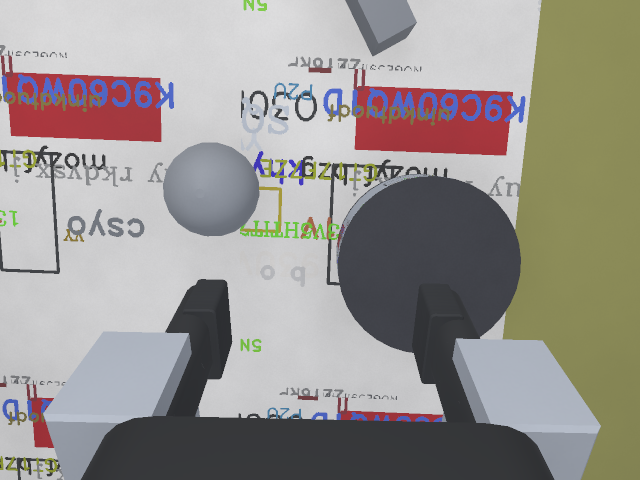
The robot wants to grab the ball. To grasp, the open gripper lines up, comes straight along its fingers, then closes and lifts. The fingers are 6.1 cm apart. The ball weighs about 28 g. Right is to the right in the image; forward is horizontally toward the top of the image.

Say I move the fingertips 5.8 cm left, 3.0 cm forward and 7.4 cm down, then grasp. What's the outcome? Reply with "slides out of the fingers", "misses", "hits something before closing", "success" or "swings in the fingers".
success
